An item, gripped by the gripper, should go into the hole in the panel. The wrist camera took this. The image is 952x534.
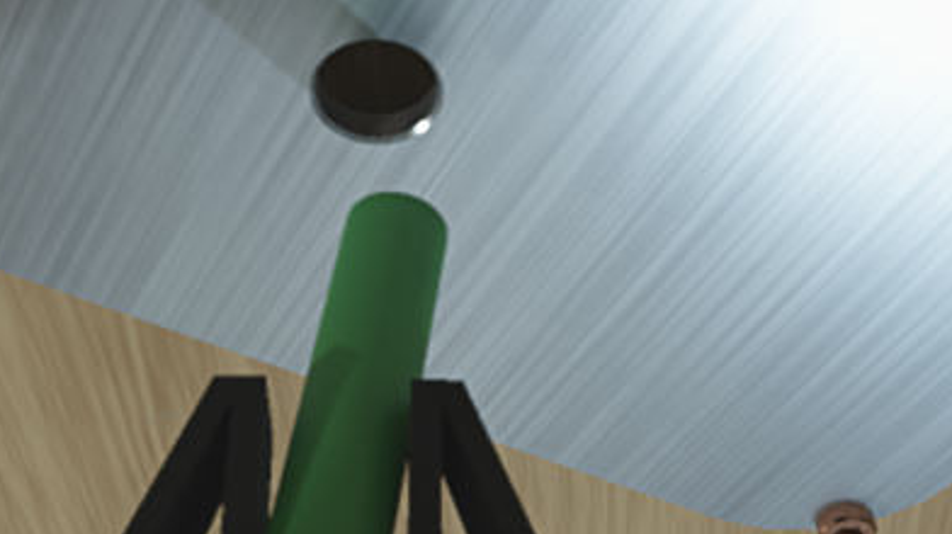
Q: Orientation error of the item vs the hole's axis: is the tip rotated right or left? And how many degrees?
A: 7.7° right
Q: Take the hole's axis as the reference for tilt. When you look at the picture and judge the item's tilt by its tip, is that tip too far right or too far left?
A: The tip is too far right.
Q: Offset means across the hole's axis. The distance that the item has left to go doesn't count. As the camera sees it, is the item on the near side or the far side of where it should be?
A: the far side
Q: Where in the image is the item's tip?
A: [396, 230]
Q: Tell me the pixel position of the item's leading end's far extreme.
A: [395, 267]
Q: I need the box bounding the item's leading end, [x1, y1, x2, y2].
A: [345, 191, 448, 267]
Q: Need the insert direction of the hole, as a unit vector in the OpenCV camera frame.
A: [0.01, -0.68, 0.73]
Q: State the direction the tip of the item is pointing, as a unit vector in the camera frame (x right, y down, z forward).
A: [0.15, -0.68, 0.72]
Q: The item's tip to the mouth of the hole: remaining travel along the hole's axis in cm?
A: 1.13 cm
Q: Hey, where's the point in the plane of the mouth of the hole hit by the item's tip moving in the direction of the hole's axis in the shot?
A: [398, 130]
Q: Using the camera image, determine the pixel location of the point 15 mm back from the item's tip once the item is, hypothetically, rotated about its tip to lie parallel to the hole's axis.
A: [393, 386]
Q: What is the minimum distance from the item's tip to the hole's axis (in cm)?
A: 0.40
